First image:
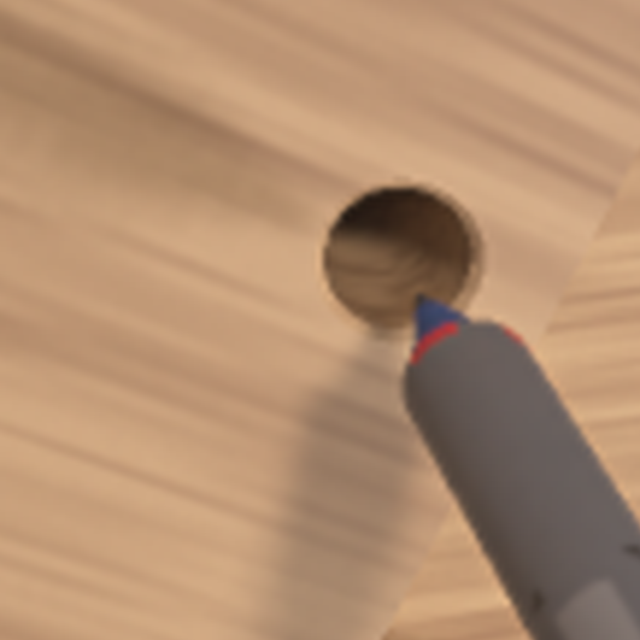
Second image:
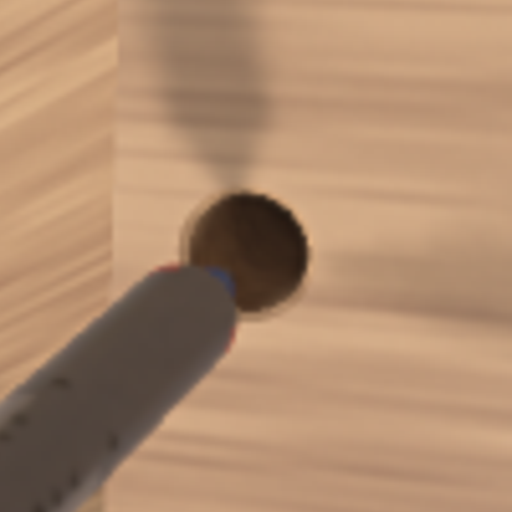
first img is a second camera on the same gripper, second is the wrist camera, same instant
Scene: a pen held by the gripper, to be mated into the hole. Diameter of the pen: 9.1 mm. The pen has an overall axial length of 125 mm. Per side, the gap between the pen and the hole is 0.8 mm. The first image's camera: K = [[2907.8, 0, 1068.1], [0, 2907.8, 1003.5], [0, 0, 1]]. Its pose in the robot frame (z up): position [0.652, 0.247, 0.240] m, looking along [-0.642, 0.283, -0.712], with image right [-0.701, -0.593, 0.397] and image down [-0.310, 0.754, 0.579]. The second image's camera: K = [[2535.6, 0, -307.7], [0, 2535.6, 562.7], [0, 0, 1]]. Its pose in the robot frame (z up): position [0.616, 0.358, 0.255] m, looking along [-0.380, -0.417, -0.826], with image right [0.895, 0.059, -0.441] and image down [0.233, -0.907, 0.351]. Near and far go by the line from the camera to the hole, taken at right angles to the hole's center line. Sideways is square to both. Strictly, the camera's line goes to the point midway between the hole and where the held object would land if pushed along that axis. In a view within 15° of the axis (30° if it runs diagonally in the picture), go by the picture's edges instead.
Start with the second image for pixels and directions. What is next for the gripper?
It's lined up and straight, so push it straight in.
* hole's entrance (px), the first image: [400, 262]
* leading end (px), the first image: [420, 299]
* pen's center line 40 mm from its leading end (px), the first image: [580, 571]
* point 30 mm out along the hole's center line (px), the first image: [510, 449]
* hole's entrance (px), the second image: [246, 255]
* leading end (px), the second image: [227, 274]
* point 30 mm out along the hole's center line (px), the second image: [144, 352]
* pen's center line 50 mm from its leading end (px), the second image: [31, 462]
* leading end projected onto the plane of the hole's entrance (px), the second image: [247, 255]
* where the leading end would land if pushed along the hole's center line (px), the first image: [398, 261]
